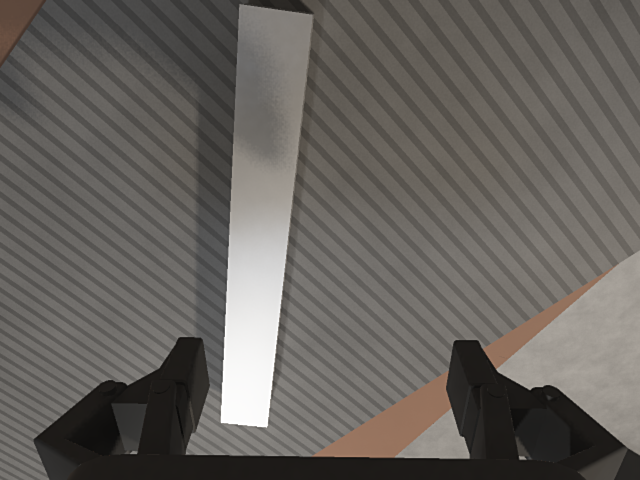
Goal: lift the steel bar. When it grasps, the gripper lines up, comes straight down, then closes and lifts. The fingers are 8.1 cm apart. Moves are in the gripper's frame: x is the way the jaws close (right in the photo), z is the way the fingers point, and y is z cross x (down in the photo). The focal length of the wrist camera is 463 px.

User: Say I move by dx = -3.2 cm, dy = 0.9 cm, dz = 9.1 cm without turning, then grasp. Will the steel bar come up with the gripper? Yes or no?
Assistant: Yes

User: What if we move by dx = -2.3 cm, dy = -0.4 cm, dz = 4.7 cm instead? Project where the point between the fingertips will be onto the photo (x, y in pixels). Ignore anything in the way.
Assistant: [274, 277]

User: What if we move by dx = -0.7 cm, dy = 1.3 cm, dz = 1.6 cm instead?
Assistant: [310, 361]

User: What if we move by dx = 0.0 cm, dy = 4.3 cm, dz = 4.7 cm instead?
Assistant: [327, 364]

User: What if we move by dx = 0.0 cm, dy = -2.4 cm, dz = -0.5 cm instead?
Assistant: [327, 314]

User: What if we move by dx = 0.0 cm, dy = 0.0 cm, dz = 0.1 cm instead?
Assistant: [327, 362]

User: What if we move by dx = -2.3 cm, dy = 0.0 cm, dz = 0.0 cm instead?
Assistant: [259, 363]

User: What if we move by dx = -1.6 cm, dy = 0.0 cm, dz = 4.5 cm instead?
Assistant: [290, 288]
